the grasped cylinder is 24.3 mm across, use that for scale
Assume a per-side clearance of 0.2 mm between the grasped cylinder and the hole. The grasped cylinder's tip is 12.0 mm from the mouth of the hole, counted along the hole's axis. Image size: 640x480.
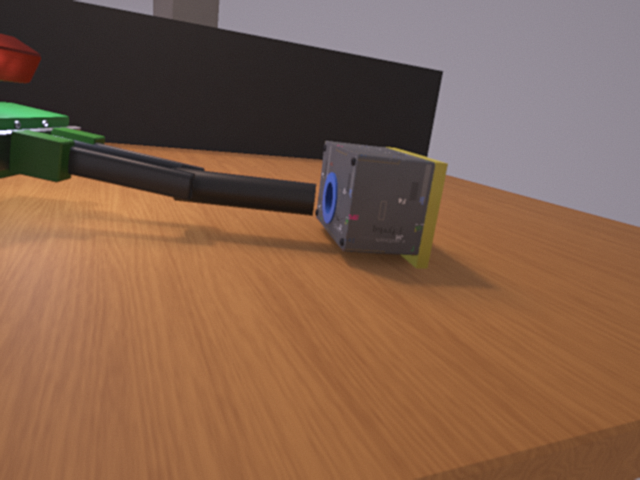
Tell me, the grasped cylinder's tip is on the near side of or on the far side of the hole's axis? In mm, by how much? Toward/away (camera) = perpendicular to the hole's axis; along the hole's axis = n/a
Unclear from this view: somewhere between 14.0 mm to the near side and 0.0 mm. I'd look again from closer, or from another side.

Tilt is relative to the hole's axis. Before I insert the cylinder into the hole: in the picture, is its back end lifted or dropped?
Lifted

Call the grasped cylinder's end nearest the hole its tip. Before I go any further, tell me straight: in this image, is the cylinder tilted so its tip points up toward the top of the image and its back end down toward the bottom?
No

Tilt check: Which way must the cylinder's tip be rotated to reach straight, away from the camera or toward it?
The tip must be rotated 10.3° away from the camera.

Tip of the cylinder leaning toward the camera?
Yes

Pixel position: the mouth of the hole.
(328, 198)

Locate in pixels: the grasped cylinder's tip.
(314, 199)

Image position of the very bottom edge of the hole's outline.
(327, 214)

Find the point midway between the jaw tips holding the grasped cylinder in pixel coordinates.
(197, 183)

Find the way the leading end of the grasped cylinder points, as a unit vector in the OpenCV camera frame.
[0.99, 0.11, 0.06]

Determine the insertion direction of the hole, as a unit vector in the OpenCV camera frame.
[0.97, 0.06, 0.23]

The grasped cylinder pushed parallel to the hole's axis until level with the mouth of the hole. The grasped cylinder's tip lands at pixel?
(330, 201)
